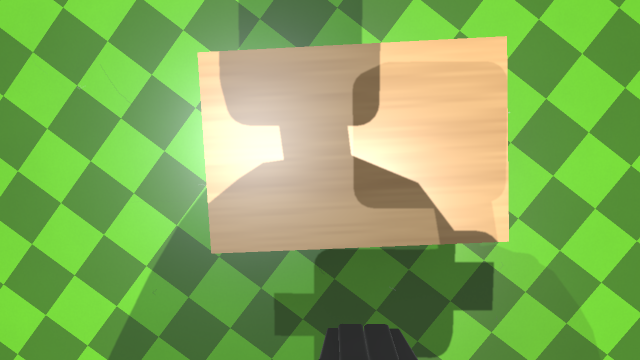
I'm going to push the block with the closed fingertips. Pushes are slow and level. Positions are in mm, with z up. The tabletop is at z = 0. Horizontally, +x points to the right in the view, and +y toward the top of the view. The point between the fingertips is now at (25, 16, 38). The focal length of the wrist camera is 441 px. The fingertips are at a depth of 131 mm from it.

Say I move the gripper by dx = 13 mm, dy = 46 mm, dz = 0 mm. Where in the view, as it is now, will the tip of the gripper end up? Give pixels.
(410, 201)

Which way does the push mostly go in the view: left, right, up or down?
up

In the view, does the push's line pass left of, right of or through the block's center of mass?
Right of it

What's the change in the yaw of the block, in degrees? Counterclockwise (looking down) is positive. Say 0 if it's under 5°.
12
